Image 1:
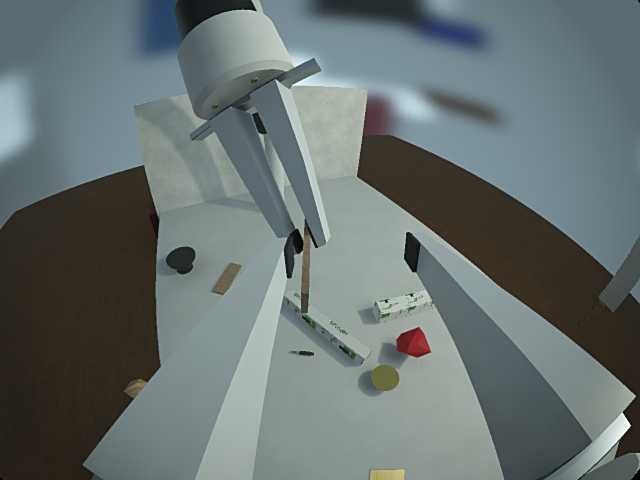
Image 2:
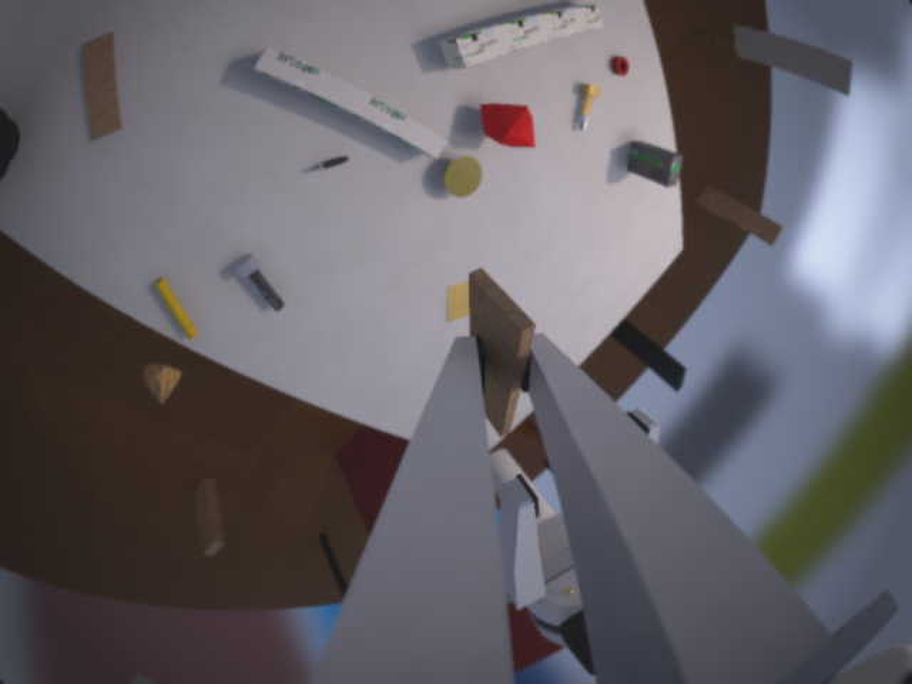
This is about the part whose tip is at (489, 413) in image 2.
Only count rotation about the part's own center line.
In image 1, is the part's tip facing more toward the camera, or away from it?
toward
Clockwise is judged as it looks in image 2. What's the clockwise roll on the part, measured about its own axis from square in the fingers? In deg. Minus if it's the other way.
-30
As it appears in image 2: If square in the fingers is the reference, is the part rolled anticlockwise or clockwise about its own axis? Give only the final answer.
anticlockwise
